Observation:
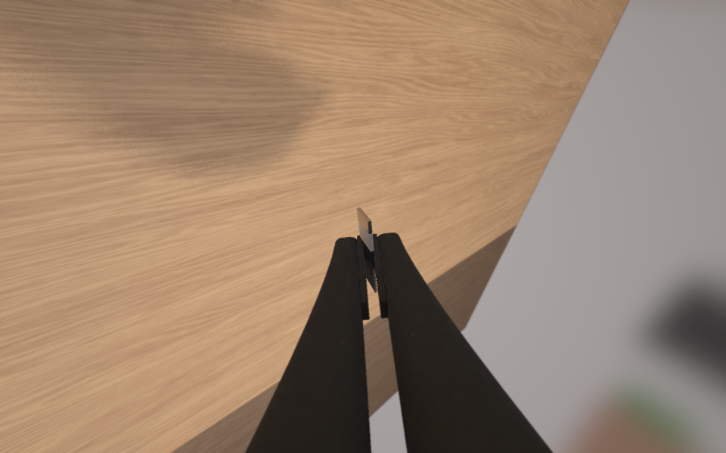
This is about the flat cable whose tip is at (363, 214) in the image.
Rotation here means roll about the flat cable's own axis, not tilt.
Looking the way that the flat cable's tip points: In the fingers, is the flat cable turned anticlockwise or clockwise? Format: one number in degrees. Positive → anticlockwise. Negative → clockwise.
-19
